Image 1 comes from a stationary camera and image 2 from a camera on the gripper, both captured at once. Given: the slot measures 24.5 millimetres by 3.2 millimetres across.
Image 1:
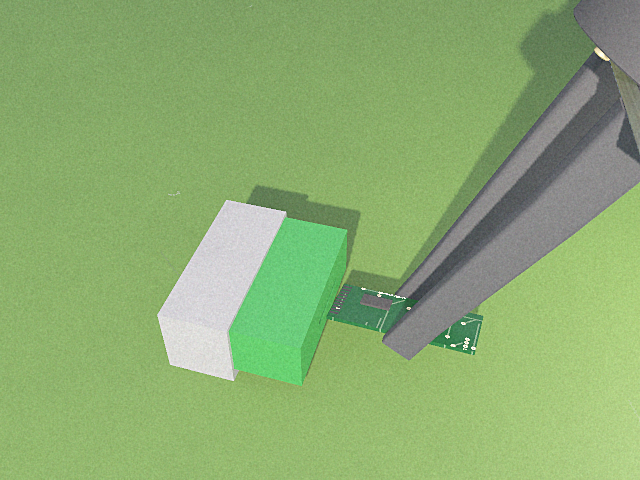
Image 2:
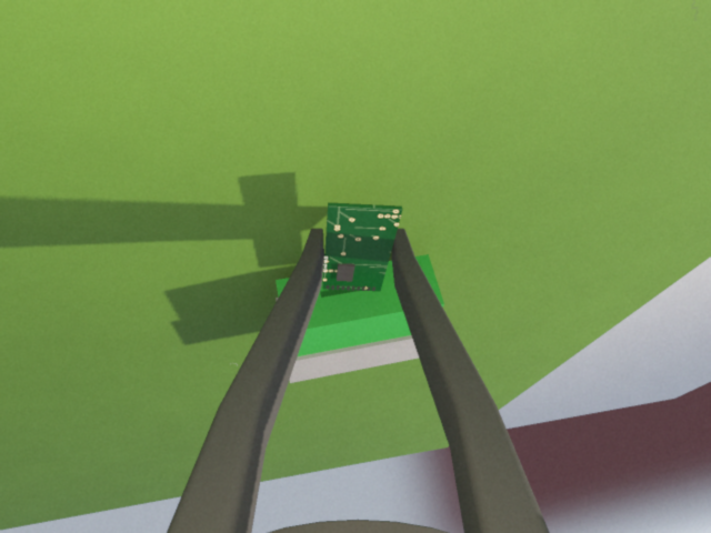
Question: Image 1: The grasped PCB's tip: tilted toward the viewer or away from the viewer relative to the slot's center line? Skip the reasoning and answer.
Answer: Away

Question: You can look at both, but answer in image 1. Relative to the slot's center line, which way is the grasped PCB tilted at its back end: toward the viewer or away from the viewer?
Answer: Toward

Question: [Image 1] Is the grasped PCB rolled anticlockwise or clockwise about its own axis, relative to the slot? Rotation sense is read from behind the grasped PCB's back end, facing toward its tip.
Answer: Clockwise

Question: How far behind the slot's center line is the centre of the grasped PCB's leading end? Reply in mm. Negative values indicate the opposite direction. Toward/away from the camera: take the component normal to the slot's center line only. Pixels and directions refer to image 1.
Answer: -1.1

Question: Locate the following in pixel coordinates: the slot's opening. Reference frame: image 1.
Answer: (327, 301)

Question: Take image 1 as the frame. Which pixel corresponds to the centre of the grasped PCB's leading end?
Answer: (335, 300)

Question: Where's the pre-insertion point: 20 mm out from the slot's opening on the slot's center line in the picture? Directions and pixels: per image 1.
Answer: (376, 312)

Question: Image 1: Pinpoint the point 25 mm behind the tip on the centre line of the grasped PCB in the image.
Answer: (395, 315)

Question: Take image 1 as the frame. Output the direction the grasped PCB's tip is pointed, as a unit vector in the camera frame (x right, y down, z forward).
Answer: [-0.94, -0.21, 0.25]

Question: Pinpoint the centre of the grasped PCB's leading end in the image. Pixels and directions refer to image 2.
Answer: (351, 288)

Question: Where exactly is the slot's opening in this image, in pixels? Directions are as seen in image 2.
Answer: (350, 289)

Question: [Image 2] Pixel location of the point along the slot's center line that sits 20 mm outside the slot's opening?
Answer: (352, 264)

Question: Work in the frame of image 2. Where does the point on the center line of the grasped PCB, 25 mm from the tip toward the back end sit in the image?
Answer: (356, 257)

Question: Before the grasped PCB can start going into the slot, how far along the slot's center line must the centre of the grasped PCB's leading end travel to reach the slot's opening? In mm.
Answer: 3.1 mm

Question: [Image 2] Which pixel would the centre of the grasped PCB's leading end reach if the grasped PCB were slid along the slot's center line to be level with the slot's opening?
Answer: (351, 292)

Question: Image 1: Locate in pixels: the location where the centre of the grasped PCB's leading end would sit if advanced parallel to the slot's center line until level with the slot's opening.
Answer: (328, 298)

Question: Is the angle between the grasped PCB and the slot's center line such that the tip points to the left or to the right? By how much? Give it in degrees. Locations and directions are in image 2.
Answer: 3° left

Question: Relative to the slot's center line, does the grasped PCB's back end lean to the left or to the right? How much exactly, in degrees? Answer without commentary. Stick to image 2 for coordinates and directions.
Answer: 3° right
